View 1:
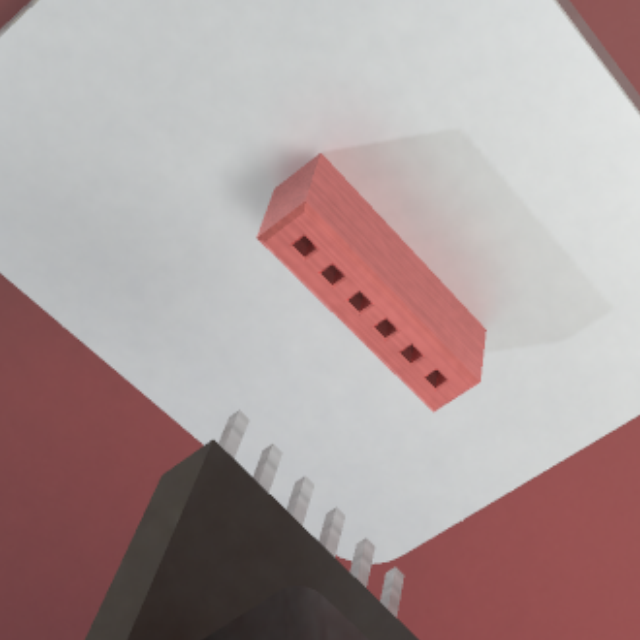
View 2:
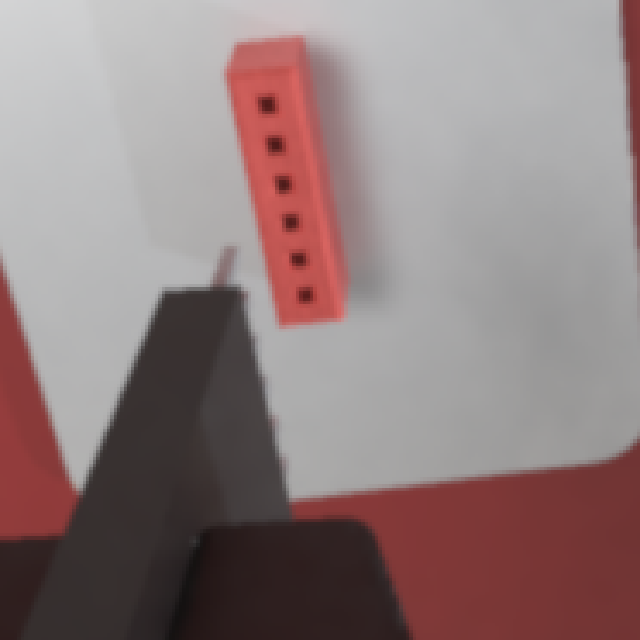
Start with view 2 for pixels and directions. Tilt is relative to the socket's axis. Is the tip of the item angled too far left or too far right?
Too far right
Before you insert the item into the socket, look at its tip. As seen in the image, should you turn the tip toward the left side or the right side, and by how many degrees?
The left side, 2 degrees
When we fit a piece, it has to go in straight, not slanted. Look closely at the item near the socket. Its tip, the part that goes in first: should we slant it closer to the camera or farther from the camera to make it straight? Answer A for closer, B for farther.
B
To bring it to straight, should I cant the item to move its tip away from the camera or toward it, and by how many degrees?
Tip away from the camera, 7°
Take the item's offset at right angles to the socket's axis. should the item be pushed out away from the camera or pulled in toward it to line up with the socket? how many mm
pulled in toward the camera, 0.8 mm
